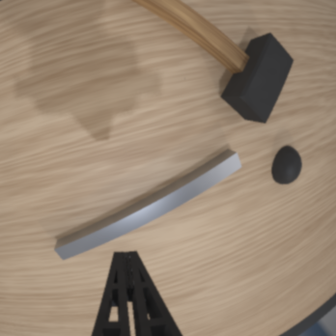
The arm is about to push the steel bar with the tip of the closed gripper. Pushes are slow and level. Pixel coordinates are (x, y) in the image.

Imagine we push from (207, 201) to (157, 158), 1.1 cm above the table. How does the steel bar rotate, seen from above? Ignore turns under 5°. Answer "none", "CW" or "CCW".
CCW
